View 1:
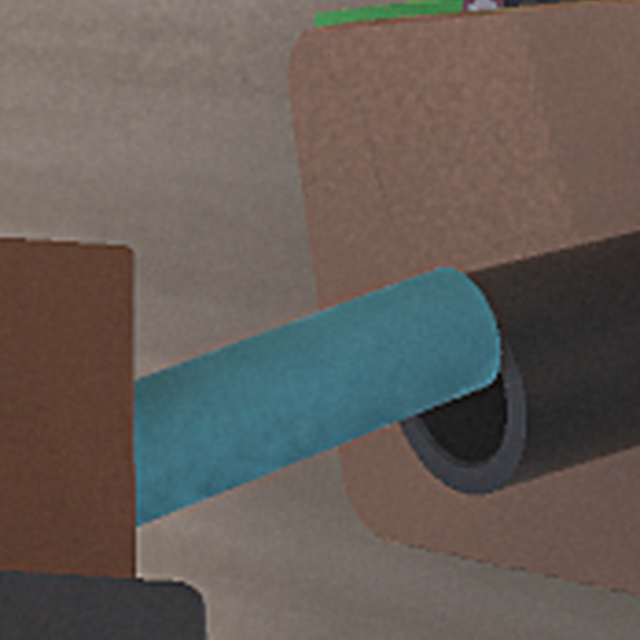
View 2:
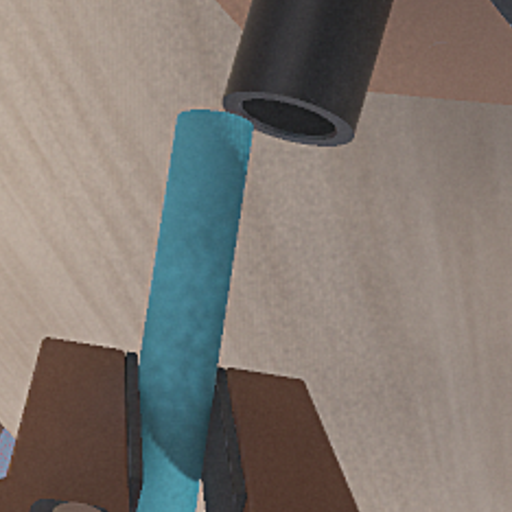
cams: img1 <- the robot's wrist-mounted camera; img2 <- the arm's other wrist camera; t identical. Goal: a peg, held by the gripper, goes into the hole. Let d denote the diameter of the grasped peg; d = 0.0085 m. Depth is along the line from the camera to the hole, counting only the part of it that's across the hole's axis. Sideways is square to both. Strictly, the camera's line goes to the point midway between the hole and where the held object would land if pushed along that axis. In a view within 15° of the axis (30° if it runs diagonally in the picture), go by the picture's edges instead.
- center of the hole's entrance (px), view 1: (452, 387)
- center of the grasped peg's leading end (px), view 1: (461, 326)
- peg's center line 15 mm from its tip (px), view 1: (281, 396)
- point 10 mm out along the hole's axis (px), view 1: (342, 418)
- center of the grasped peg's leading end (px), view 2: (215, 122)
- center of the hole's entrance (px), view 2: (287, 119)
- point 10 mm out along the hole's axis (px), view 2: (262, 204)
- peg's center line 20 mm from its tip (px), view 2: (187, 301)
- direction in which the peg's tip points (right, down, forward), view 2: [0.15, -0.99, 0.07]
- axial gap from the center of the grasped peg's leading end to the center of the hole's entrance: 3.3 mm
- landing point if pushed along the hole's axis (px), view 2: (223, 94)
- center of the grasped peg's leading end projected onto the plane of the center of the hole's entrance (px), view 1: (496, 317)

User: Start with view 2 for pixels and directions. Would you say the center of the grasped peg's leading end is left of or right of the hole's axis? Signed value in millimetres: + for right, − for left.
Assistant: -7.5

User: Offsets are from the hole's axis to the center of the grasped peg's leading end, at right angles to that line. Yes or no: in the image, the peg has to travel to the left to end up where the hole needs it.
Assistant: No

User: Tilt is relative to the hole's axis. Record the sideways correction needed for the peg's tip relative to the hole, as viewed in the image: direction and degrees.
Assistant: Right, 8°

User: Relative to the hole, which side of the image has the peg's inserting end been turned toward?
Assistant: Left

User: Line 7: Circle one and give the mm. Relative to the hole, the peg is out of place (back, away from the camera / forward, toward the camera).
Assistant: Forward, toward the camera, 2.5 mm

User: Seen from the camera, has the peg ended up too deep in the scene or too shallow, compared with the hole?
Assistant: Too shallow

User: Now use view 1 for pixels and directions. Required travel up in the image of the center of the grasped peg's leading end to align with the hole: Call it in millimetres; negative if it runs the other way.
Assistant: -3.9

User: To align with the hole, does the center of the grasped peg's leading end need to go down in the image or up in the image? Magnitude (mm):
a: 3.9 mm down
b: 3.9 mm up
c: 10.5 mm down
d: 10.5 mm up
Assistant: a
